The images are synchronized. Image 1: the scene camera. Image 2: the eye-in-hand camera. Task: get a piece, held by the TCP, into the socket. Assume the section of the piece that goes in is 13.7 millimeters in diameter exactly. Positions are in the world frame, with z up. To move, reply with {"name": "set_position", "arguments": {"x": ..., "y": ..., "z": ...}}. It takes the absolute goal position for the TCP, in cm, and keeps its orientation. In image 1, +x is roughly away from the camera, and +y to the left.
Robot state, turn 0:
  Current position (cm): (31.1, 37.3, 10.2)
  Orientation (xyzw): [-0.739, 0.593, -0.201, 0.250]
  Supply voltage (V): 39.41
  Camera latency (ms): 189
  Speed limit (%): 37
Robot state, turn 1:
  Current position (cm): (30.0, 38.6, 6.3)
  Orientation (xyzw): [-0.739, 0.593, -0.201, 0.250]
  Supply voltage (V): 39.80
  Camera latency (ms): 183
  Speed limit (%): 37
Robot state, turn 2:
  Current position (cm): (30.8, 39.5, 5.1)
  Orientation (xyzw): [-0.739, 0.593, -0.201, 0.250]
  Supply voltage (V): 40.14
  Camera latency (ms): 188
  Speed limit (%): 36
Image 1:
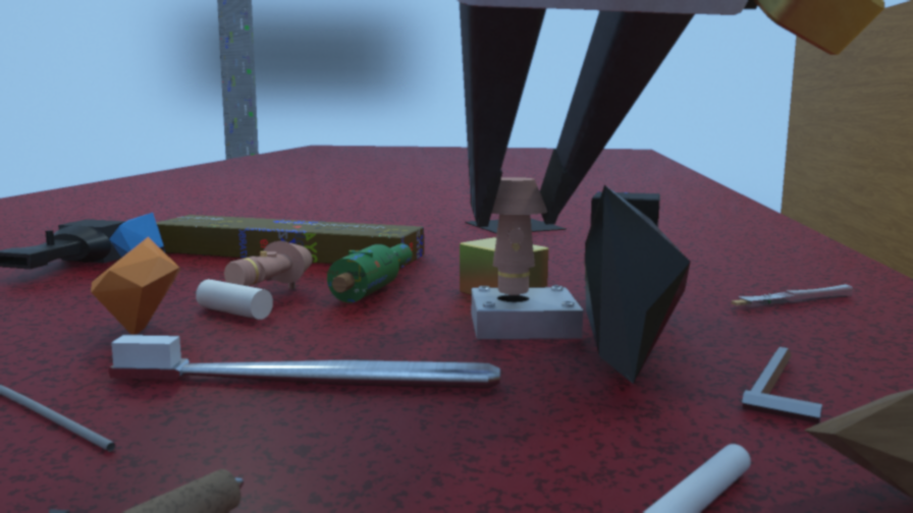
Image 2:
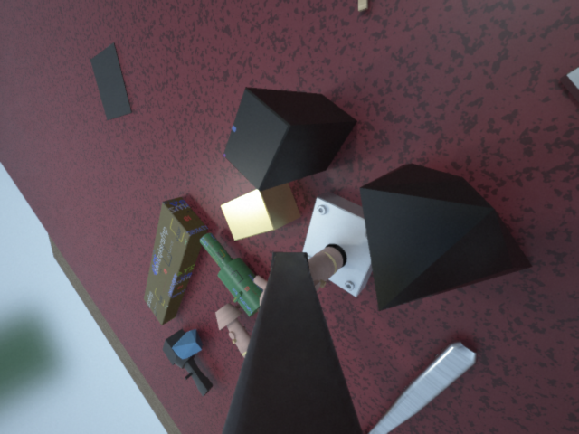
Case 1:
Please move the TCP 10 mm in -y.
{"name": "set_position", "arguments": {"x": 30.8, "y": 38.5, "z": 5.1}}

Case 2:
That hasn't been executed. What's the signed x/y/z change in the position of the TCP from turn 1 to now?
(0.8, 0.9, -1.2)
